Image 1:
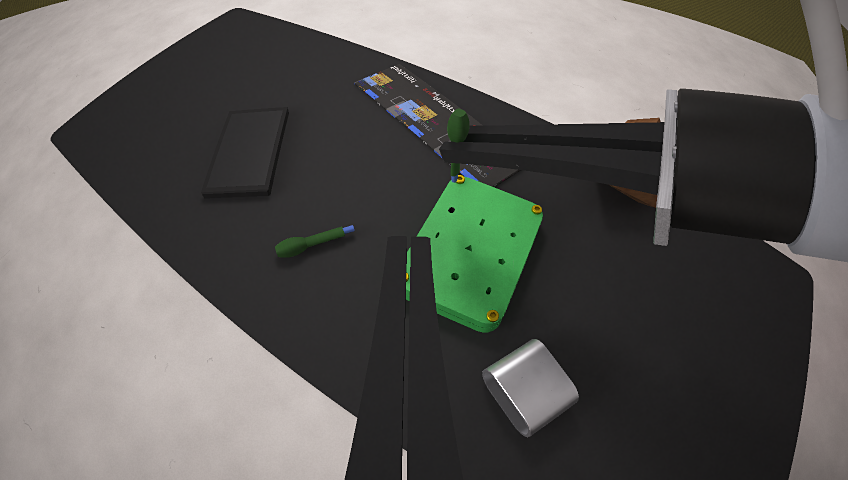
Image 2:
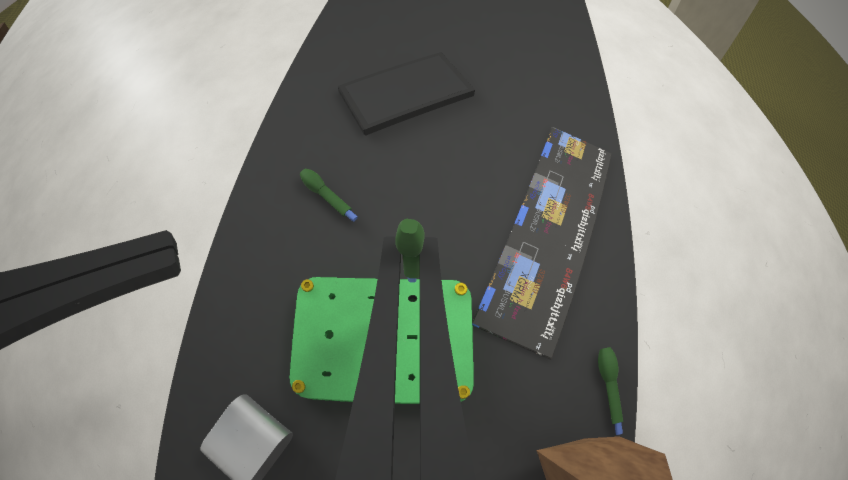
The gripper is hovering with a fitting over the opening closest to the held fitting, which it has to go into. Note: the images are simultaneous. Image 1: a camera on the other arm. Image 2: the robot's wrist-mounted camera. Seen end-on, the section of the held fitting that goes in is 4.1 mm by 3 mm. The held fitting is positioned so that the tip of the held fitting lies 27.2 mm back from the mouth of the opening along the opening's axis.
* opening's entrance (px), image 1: [451, 210]
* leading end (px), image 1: [454, 180]
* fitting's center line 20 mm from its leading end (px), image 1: [456, 155]
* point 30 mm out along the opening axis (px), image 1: [456, 177]
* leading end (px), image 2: [412, 279]
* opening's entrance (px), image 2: [412, 298]
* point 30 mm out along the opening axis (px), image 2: [412, 279]
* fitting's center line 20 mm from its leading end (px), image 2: [411, 261]
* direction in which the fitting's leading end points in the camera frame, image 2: [-0.01, 0.46, 0.89]
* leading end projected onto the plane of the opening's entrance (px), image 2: [412, 296]
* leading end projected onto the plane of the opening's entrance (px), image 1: [450, 209]
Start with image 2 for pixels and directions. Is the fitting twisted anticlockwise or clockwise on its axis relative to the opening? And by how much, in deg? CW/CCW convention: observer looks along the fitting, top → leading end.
Can't tell exactly from this view: somewhere between 29° clockwise and 3° anticlockwise. I'd look again from closer, or from another side.
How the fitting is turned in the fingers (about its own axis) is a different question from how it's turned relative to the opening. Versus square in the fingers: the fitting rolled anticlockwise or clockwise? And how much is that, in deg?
Can't tell exactly from this view: somewhere between 18° clockwise and 14° anticlockwise. I'd look again from closer, or from another side.
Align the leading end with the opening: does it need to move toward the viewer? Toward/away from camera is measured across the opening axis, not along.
yes
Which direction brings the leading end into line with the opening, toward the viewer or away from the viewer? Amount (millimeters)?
0.8 mm toward
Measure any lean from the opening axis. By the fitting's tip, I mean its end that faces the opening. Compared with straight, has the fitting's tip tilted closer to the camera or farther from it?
Closer to the camera.
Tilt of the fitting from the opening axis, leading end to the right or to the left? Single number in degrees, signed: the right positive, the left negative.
1
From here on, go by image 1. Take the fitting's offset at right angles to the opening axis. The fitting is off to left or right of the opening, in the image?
Left
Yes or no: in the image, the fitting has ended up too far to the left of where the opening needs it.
Yes
